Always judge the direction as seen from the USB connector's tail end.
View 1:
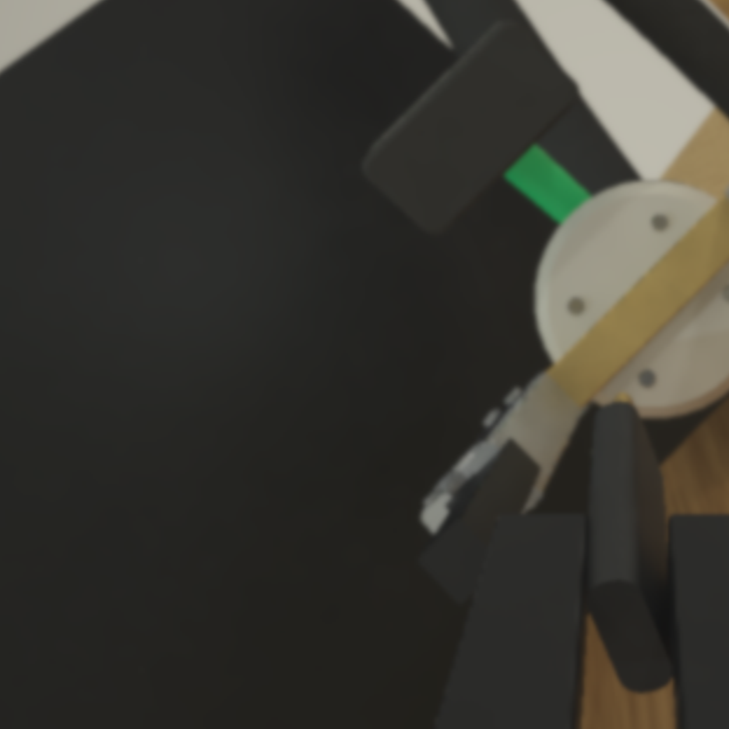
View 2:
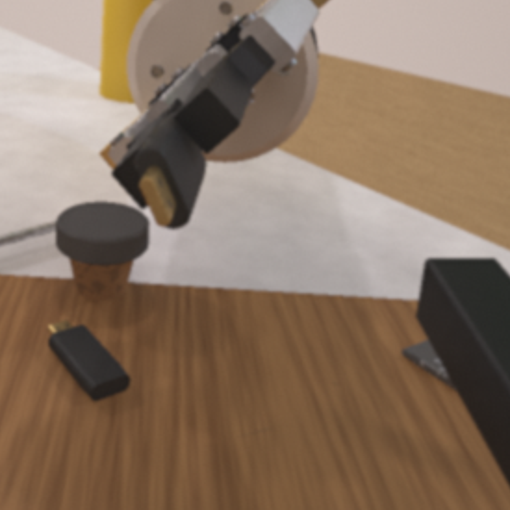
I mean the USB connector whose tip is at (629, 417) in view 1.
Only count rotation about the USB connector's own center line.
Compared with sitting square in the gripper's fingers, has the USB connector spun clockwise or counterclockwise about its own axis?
Counterclockwise
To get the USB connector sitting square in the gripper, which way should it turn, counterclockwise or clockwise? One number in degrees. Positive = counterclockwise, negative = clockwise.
-19
